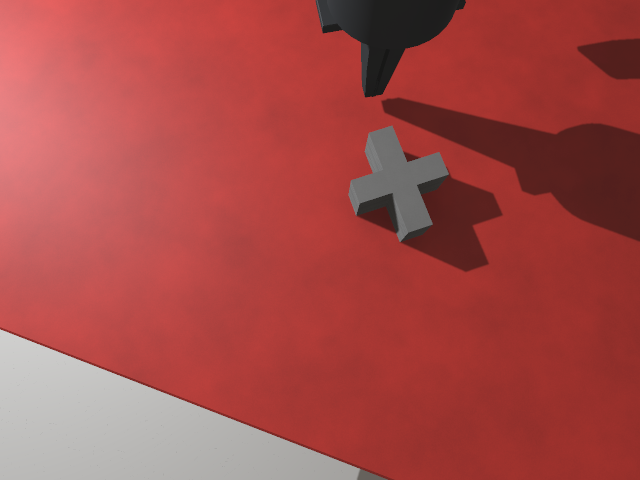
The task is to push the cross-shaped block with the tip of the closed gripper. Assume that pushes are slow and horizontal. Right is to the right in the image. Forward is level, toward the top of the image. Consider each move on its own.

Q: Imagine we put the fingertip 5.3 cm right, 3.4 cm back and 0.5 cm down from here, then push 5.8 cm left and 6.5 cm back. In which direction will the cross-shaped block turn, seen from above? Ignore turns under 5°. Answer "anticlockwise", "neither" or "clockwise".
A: anticlockwise

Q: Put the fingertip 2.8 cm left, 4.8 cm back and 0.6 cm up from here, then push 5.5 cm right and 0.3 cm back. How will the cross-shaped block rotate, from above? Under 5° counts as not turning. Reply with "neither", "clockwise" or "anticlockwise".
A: clockwise

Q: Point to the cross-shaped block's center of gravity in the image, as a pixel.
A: [396, 185]

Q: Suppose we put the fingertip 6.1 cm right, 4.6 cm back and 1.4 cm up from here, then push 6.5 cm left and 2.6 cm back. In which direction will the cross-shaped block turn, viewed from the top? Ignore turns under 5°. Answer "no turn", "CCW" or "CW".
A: CCW

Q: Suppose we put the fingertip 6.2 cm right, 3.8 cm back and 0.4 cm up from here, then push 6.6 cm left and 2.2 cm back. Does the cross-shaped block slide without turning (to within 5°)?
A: No.

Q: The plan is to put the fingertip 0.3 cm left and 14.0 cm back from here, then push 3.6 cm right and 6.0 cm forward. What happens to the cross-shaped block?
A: It slides, and turns counterclockwise by about 40° (seen from above).

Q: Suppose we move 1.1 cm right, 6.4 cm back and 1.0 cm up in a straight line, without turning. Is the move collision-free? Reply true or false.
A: false

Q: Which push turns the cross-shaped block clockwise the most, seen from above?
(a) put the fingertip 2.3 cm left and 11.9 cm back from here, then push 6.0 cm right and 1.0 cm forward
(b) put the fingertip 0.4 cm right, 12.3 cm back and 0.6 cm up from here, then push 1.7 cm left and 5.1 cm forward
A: (b)
